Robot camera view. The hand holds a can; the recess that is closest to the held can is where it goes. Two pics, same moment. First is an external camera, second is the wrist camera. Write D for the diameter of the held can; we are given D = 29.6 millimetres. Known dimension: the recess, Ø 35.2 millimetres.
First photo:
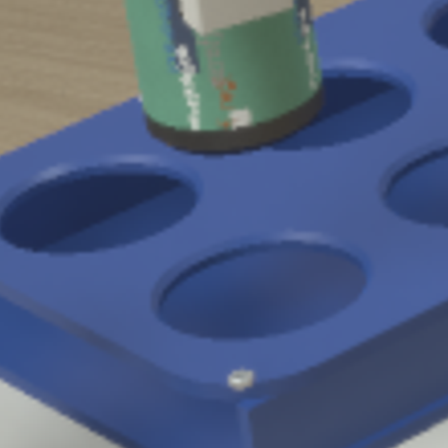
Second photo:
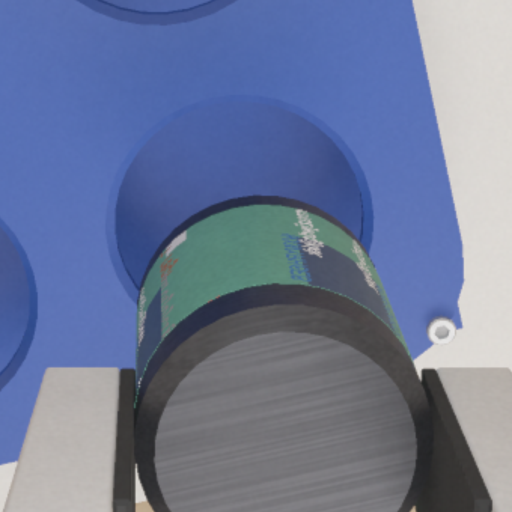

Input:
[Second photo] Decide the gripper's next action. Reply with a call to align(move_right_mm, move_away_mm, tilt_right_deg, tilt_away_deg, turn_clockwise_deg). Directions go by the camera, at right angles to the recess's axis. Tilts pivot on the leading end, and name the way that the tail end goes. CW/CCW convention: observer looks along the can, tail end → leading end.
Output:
align(-0.7, -0.2, 0, 0, 0)
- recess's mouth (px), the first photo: [261, 284]
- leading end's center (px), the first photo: [237, 120]
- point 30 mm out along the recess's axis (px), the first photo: [237, 125]
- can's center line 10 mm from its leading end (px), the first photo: [228, 66]
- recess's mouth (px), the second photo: [239, 225]
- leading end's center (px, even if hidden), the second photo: [258, 306]
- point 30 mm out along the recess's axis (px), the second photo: [252, 302]
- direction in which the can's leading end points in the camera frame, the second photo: [-0.01, -0.26, 0.96]
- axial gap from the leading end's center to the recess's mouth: 31 mm
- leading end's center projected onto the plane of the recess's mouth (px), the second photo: [244, 225]
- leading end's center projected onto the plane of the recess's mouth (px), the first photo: [262, 285]
